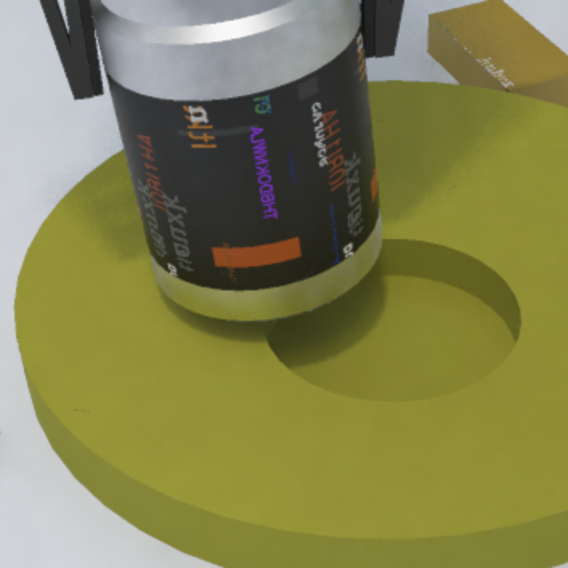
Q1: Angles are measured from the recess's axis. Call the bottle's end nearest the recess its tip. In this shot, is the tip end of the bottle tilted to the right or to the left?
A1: It's tilted to the right.
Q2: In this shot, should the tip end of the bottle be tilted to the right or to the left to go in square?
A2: It should be tilted to the left.
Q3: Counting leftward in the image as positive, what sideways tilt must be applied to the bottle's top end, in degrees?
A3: -5.0°
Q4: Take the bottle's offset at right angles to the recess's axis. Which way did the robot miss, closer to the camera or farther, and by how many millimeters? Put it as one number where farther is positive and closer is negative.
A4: +13.6 mm
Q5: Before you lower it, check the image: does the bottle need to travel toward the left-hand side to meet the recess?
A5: No
